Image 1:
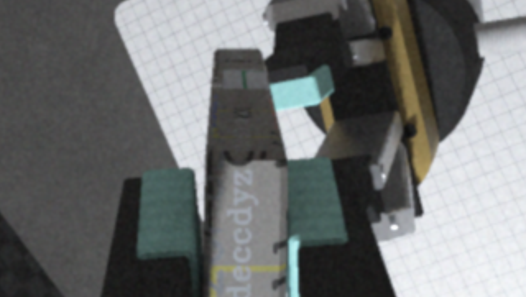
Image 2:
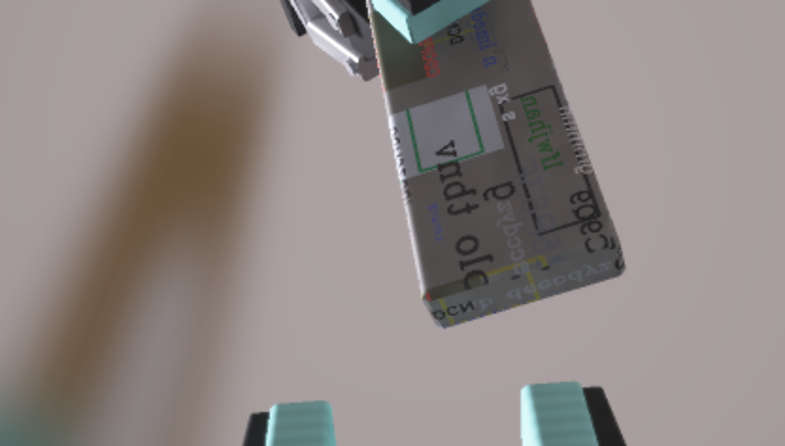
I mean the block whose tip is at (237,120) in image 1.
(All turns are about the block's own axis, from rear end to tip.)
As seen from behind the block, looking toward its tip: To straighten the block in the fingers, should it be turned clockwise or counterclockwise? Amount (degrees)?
Counterclockwise, 5 degrees

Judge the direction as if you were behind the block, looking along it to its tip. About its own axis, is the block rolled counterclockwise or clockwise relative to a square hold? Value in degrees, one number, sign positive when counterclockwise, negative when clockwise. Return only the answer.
-5

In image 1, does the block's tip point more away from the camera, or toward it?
Away

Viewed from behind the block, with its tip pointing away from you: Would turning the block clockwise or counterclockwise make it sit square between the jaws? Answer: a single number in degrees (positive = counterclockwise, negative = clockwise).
5

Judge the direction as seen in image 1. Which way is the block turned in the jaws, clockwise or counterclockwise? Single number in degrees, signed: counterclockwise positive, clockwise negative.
-5

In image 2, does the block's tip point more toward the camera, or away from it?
Toward
